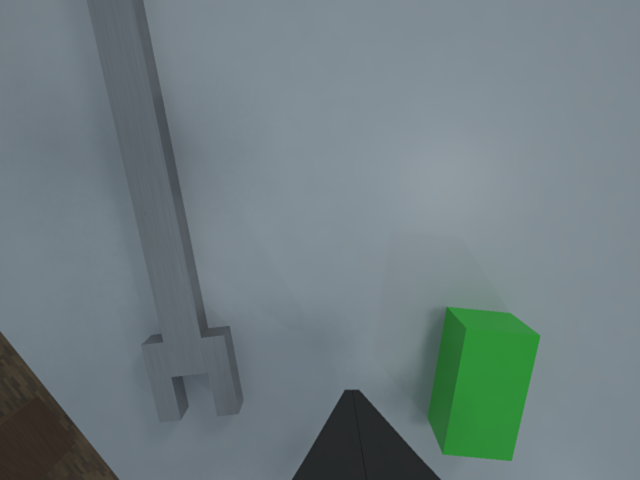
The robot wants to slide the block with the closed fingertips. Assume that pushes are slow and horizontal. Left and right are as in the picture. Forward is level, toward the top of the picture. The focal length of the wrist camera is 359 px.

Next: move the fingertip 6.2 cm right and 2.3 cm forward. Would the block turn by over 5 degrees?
Yes.
